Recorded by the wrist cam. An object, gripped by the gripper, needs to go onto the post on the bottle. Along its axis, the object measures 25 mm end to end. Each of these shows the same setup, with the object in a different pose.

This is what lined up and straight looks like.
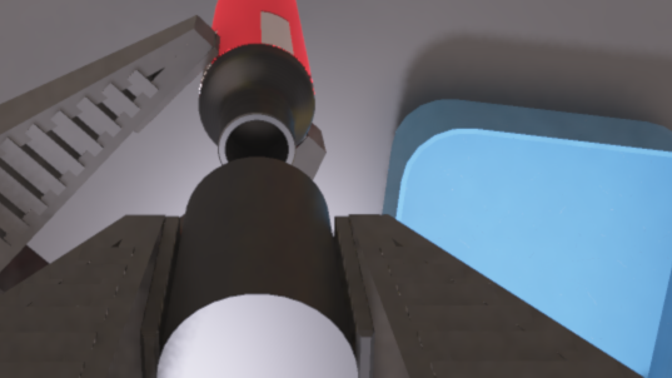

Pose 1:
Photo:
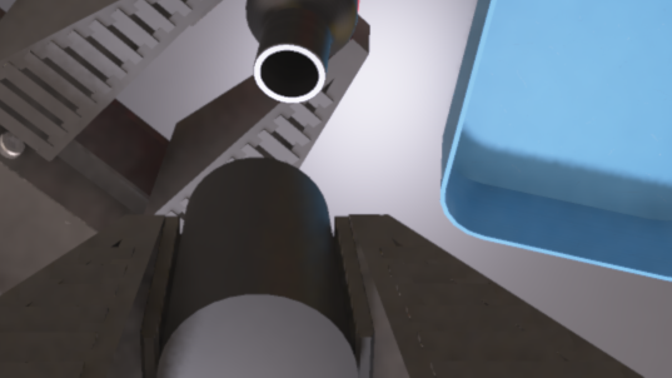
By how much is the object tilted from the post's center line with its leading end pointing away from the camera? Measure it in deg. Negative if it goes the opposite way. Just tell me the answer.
19
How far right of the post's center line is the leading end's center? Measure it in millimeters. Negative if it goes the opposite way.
0

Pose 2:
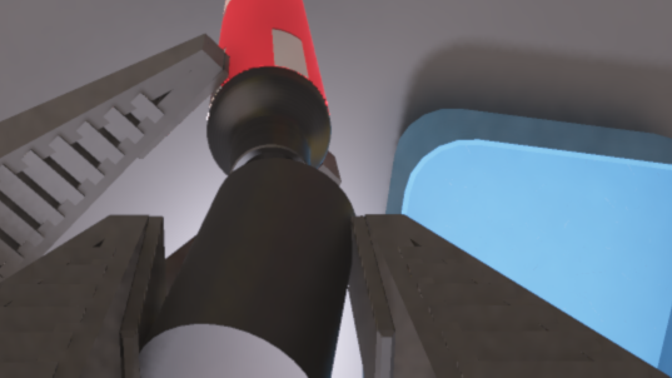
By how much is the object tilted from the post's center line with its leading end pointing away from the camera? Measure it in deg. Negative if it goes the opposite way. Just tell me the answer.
-6
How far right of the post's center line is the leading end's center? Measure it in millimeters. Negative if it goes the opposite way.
1

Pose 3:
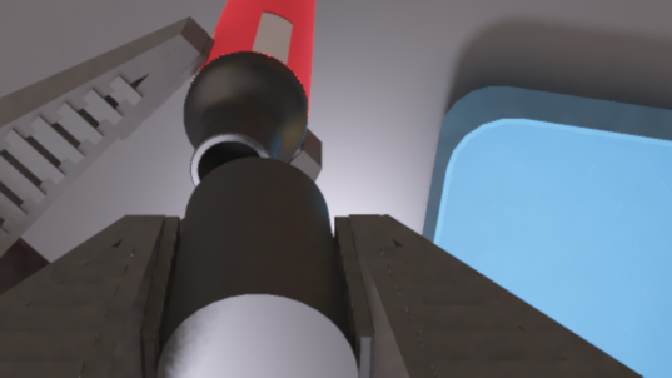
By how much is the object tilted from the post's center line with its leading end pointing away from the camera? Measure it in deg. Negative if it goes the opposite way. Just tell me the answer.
3
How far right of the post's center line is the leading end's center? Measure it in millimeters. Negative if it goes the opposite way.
4

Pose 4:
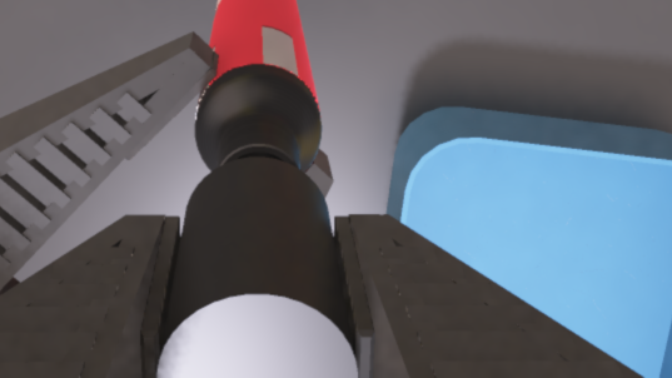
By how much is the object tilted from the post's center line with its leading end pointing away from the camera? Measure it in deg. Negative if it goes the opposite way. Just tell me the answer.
0
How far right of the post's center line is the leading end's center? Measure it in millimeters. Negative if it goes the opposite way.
0
